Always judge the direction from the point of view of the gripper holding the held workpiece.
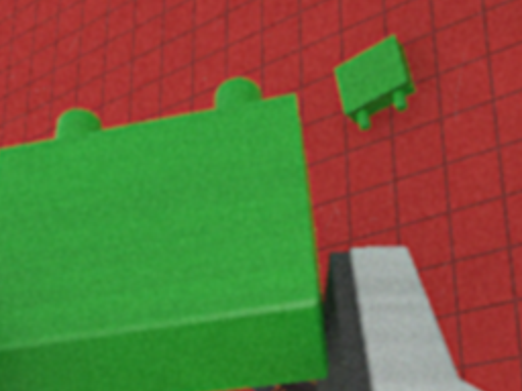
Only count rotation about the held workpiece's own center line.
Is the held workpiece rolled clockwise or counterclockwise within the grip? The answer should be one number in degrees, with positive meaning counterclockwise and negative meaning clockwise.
12
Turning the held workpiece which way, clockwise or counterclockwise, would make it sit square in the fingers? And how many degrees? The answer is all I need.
12 degrees clockwise
